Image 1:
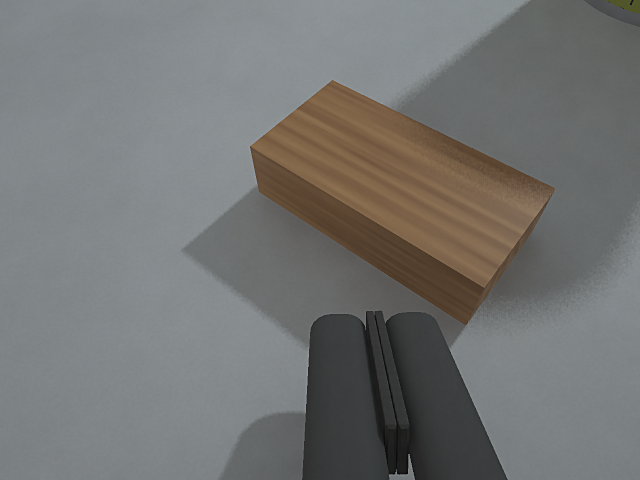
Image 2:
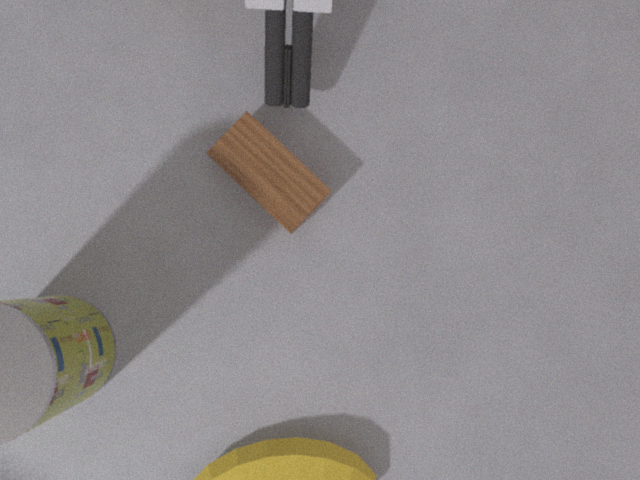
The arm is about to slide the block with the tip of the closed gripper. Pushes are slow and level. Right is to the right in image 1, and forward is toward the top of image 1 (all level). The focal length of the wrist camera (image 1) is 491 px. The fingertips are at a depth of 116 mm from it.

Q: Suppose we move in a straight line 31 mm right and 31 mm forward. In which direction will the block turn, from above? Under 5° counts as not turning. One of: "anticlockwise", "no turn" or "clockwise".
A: anticlockwise
